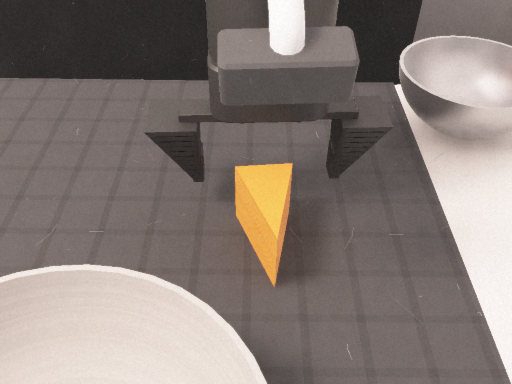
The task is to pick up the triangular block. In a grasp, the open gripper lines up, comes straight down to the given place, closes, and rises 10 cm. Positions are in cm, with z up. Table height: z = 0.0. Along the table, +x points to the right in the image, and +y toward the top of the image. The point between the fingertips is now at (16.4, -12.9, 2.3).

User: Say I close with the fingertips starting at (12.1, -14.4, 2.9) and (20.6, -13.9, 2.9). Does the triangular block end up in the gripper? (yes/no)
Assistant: yes
